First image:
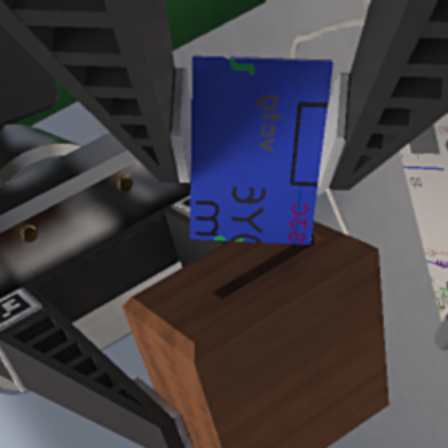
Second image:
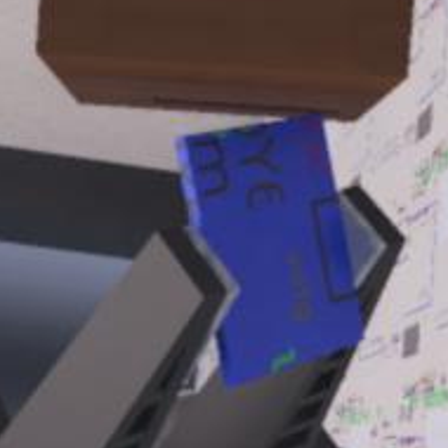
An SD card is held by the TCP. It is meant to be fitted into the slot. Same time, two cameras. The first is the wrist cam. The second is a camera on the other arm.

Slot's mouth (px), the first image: [269, 264]
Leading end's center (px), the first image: [250, 240]
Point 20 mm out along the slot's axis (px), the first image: [249, 166]
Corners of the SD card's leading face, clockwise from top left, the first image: [191, 235], [309, 241], [310, 245], [190, 239]
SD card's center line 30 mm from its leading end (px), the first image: [261, 71]
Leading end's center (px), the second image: [251, 124]
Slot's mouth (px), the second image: [247, 106]
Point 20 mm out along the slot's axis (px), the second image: [236, 253]
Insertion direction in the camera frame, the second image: [0.07, -1.00, -0.05]
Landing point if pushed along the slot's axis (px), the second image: [253, 99]
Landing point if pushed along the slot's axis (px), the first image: [253, 254]
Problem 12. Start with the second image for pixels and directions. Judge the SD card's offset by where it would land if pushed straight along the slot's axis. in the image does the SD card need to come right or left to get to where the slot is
left
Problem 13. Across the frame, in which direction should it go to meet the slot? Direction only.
left
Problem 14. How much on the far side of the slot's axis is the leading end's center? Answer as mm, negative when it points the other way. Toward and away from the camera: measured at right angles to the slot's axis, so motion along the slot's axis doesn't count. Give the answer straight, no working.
-6
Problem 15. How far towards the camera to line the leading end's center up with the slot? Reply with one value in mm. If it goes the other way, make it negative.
-6
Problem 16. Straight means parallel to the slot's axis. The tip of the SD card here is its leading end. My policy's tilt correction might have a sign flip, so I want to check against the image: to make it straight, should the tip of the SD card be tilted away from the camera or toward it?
The tip should be tilted away from the camera.
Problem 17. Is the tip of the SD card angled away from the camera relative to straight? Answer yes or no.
no
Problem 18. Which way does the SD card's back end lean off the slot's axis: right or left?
Right
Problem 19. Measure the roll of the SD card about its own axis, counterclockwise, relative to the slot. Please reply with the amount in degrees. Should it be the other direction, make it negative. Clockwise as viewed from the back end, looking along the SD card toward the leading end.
-37
